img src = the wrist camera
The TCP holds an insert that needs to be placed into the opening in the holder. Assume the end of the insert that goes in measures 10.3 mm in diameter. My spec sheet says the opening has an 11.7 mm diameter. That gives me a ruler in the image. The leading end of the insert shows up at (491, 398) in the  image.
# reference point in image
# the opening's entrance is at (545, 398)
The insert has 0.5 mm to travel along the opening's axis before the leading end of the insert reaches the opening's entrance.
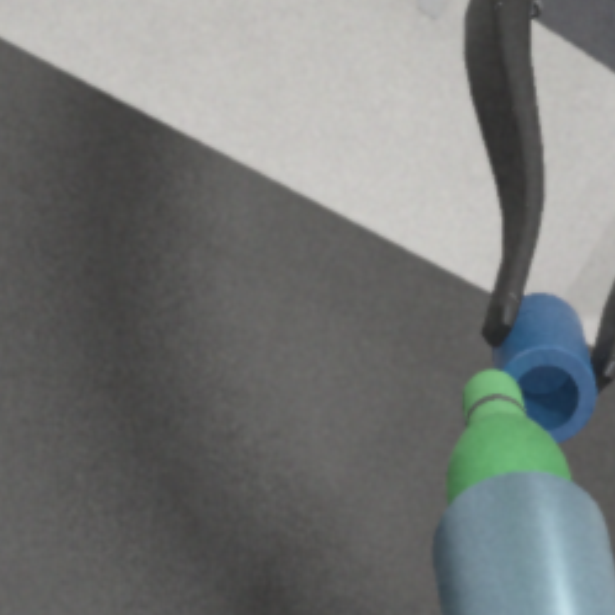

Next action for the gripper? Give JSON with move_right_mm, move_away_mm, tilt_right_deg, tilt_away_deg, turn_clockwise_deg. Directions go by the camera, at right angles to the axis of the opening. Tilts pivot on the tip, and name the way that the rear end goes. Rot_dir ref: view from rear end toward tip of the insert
{"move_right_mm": 9.4, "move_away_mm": 1.2, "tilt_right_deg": -4, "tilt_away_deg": 0, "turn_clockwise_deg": 0}
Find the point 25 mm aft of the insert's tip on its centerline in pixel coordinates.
(505, 473)
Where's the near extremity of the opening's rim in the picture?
(543, 365)
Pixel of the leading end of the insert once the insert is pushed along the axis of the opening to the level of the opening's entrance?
(491, 397)
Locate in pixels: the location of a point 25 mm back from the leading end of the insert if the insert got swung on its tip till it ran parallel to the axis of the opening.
(494, 473)
